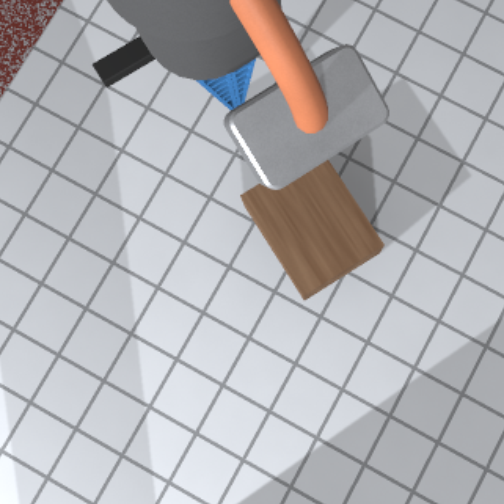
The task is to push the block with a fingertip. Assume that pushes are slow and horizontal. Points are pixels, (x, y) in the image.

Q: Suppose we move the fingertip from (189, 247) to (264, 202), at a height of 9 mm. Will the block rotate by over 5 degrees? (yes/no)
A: yes
